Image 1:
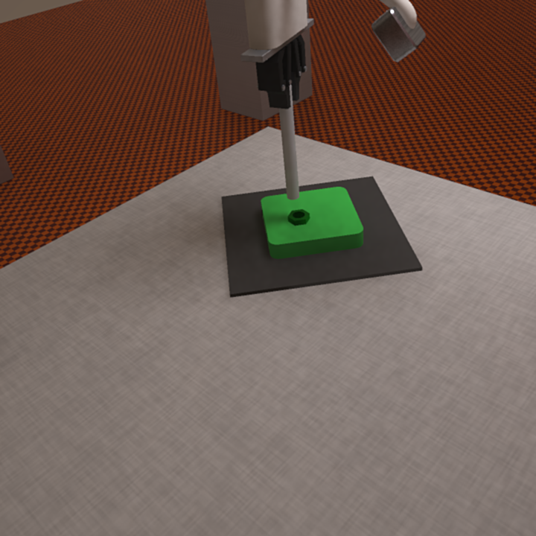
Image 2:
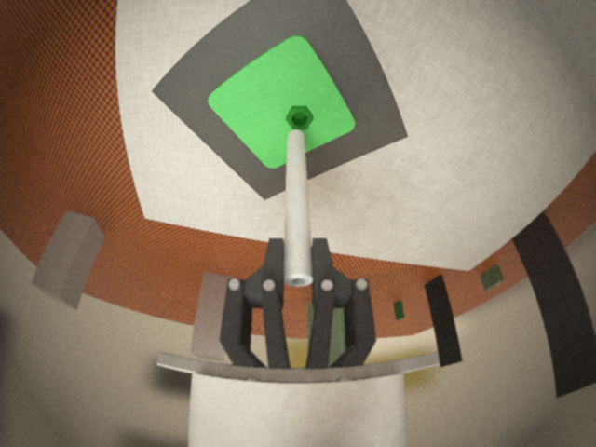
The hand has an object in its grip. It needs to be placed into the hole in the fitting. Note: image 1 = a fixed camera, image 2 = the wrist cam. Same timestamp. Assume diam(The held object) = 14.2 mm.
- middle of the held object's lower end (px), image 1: [293, 196]
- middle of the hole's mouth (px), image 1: [298, 214]
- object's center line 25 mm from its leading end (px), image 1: [291, 177]
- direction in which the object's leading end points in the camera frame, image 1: [0.10, 0.78, 0.62]
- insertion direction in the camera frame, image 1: [0.09, 0.79, 0.61]
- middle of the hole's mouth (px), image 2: [299, 119]
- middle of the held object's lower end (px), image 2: [295, 137]
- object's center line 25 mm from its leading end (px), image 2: [296, 152]
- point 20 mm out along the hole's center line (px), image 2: [299, 129]
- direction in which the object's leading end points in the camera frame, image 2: [-0.02, -0.78, 0.62]
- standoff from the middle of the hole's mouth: 21.3 mm
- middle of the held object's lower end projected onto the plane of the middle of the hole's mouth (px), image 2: [296, 125]
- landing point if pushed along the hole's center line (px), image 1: [294, 212]
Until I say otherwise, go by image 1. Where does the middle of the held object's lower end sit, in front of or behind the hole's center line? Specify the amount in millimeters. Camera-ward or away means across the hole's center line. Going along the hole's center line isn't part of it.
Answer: 5.9 mm behind
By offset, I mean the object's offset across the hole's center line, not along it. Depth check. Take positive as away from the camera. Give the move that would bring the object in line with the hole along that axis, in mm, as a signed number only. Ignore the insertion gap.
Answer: -5.9
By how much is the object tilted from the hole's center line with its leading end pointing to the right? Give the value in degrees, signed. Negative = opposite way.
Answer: 0.4
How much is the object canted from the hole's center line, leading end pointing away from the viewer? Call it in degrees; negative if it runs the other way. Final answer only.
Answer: 0.8
